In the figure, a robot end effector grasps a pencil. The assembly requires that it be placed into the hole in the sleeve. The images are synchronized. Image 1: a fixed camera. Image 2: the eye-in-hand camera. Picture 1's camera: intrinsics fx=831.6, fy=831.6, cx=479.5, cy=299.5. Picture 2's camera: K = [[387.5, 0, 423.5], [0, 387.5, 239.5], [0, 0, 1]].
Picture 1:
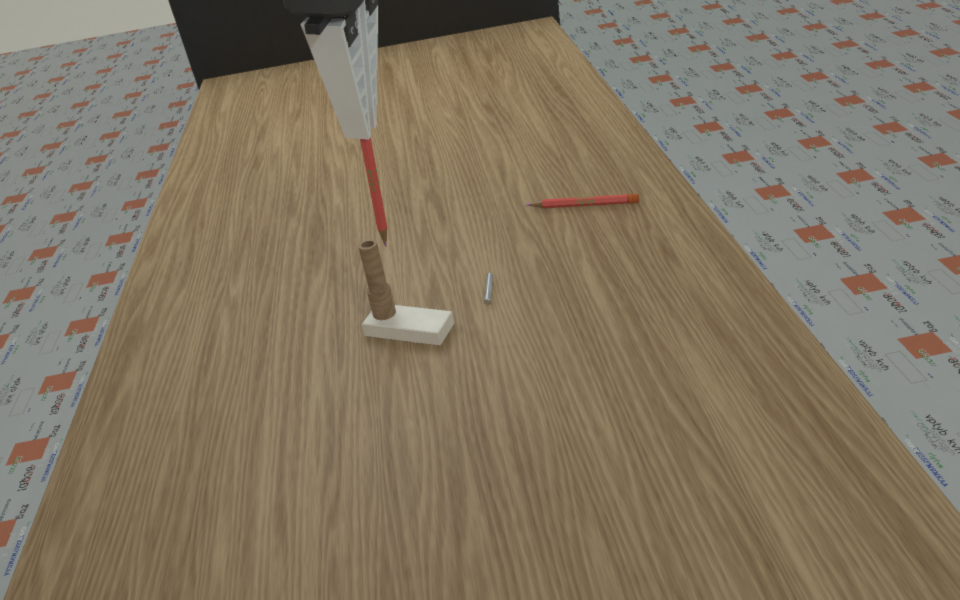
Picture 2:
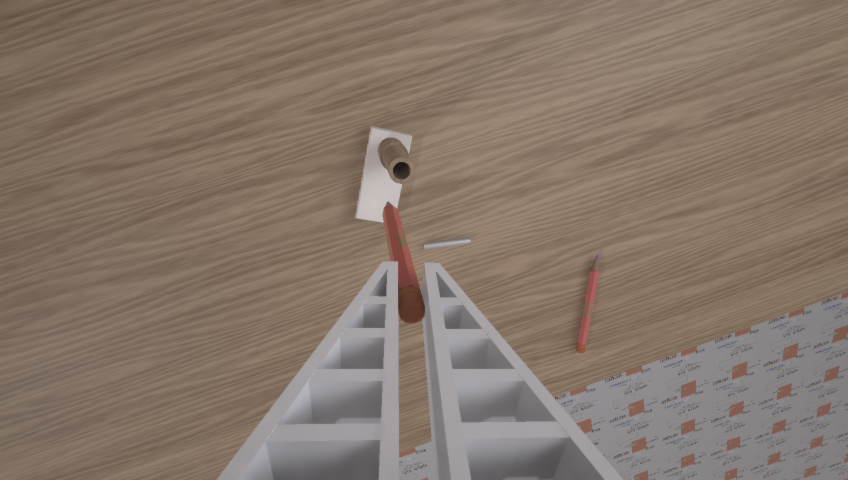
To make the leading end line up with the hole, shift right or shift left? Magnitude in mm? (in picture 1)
13 mm left

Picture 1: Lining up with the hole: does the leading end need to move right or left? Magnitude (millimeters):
13 mm left

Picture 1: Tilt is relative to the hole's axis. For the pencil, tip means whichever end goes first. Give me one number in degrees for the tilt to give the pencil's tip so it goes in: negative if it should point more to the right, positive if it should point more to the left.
-2°

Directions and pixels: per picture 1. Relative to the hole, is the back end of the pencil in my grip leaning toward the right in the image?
Yes

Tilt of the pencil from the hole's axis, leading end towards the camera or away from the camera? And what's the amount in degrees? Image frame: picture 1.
1° away

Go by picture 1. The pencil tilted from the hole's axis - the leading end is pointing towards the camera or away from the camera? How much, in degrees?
1° away

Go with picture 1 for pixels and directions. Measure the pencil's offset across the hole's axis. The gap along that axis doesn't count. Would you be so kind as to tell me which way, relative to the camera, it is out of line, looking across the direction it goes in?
Toward the camera
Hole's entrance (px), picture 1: [367, 244]
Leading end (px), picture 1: [385, 246]
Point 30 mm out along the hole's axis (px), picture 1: [358, 208]
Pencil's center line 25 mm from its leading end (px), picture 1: [380, 216]
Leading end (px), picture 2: [387, 201]
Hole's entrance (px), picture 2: [401, 170]
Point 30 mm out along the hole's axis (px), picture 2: [409, 184]
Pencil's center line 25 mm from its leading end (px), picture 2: [391, 218]
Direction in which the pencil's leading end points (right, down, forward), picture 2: [-0.16, -0.42, 0.90]
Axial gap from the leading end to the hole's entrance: 2 mm
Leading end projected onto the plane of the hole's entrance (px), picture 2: [387, 200]
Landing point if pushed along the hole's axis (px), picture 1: [386, 249]
